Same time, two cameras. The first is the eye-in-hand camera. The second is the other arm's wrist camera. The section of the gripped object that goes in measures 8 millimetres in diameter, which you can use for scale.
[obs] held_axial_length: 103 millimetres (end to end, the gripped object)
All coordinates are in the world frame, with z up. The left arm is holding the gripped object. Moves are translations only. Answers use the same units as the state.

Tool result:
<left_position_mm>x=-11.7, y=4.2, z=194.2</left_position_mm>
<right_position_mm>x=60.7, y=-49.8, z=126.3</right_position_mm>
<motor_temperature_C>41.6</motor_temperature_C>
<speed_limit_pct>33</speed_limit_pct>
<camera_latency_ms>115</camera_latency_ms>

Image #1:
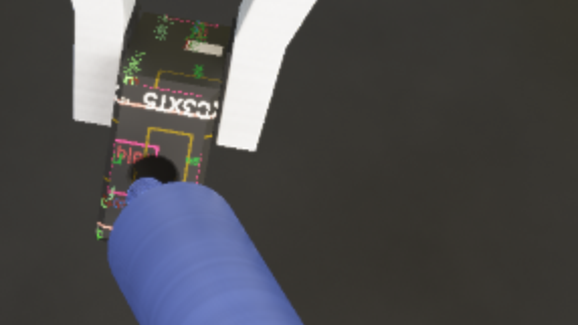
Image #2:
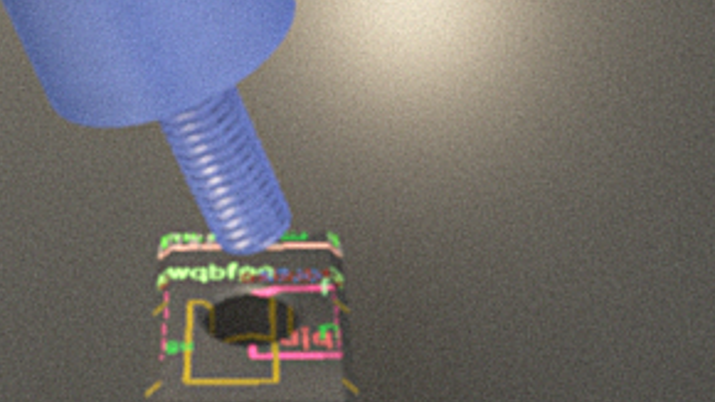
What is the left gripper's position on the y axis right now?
4.2 mm

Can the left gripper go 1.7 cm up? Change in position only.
x=0.0, y=0.0, z=17.0
